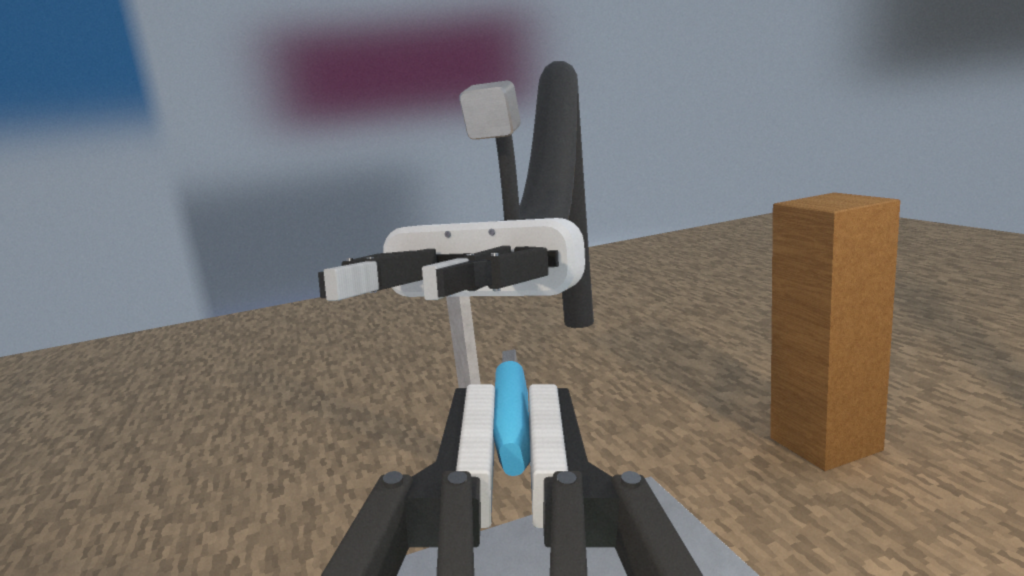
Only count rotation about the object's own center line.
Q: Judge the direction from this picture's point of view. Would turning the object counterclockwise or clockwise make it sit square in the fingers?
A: clockwise

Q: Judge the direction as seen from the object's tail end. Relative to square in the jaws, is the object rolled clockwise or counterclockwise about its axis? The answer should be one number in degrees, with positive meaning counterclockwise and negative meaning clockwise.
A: 10.7

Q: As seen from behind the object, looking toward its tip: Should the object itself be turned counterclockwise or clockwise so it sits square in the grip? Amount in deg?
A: clockwise, 10.7°

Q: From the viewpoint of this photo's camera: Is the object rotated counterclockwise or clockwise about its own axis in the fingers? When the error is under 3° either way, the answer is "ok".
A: counterclockwise
